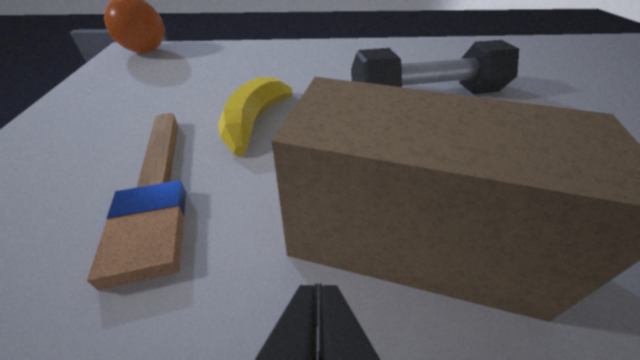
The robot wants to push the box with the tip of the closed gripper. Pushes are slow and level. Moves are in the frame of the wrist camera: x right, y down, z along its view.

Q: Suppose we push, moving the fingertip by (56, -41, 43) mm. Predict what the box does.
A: It slides along with almost no turn.

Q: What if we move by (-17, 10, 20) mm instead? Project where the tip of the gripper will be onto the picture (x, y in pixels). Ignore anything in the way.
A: (279, 297)

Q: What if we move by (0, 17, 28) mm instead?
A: (318, 305)

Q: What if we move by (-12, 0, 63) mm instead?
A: (298, 249)

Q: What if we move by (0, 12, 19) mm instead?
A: (318, 303)

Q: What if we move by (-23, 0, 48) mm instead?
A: (275, 256)

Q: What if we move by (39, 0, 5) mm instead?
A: (421, 287)

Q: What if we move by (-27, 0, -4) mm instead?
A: (240, 297)

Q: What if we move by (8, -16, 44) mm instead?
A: (334, 227)
